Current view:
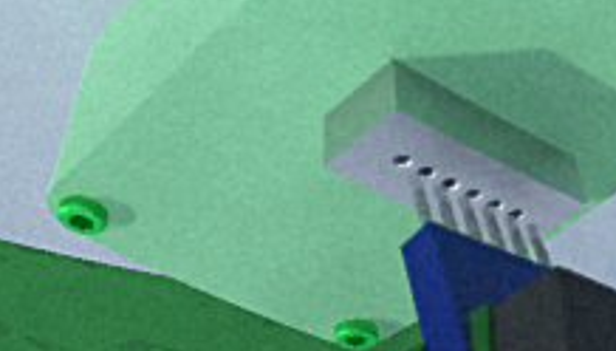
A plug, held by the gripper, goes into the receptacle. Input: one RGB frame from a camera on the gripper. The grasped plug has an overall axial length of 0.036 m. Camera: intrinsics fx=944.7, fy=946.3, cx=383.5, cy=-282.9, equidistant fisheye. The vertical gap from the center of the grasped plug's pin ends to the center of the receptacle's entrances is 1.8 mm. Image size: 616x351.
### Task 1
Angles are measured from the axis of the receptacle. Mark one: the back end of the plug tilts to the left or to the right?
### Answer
right
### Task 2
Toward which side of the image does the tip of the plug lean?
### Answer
Left
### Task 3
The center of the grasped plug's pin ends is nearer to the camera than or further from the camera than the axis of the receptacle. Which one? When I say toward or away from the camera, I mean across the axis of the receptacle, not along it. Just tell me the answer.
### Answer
Further
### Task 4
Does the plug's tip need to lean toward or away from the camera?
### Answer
It needs to lean toward the camera.
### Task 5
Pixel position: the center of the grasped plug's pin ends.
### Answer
(475, 204)
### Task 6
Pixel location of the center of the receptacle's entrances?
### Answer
(461, 189)
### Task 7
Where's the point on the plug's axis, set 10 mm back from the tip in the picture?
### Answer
(497, 268)
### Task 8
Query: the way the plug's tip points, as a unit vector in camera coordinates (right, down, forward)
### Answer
[-0.15, -0.26, 0.95]
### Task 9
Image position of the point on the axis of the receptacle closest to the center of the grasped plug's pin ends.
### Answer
(463, 202)
